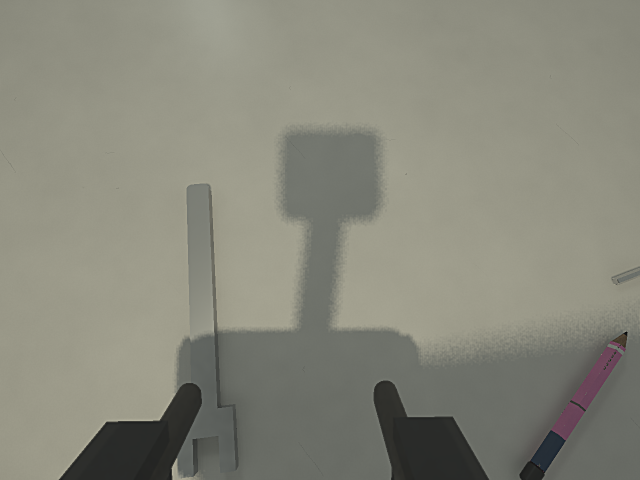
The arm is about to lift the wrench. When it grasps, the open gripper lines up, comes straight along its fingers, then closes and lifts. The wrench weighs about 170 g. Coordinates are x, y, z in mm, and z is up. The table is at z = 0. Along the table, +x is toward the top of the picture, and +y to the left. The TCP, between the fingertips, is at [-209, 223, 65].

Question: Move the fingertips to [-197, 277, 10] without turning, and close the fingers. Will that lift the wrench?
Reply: No

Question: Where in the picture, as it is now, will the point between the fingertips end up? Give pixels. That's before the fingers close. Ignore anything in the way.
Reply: [198, 358]

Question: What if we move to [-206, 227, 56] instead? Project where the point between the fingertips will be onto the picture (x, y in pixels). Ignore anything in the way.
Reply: [280, 385]

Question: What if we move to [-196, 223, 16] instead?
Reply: [294, 357]
